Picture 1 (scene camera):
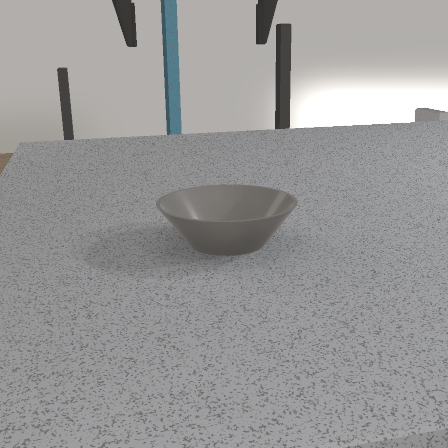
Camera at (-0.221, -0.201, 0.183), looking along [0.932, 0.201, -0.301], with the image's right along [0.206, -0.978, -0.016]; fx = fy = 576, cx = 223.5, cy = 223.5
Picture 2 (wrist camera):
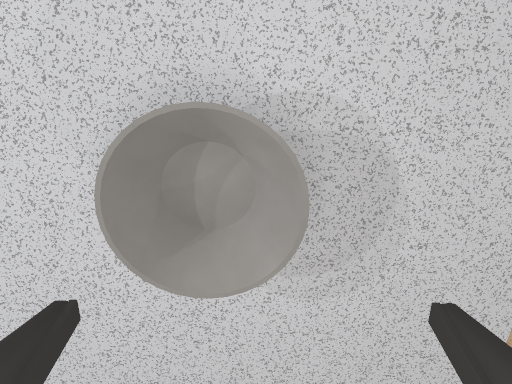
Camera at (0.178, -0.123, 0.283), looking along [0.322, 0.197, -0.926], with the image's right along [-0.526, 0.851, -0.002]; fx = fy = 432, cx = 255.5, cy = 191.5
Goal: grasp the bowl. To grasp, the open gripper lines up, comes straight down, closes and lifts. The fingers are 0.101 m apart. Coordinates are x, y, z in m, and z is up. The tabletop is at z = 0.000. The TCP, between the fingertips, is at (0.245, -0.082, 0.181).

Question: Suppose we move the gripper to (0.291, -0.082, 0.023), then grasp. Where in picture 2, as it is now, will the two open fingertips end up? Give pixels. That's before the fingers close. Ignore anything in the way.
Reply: (143, 207) and (296, 208)

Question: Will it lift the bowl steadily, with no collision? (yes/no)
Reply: no
